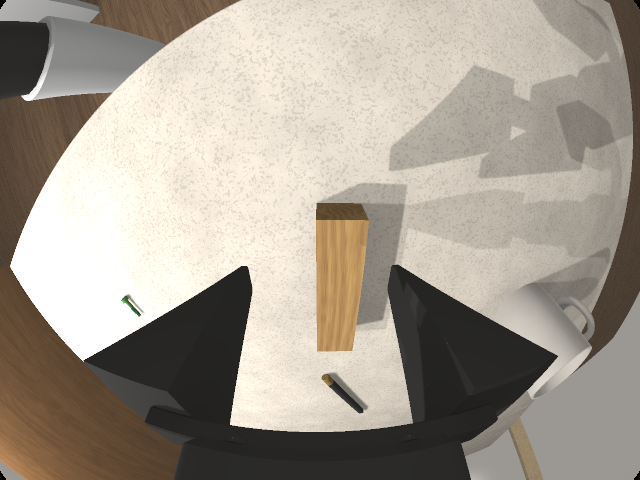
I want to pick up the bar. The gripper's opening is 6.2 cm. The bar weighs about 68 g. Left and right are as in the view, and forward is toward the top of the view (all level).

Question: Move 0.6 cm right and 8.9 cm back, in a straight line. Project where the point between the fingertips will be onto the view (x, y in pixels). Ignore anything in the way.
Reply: [328, 380]

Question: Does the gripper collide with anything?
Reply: No.

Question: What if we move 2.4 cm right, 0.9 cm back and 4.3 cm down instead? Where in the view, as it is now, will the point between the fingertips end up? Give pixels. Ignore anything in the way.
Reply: [358, 246]

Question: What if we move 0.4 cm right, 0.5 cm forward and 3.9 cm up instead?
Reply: [332, 343]

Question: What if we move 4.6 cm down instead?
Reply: [319, 232]
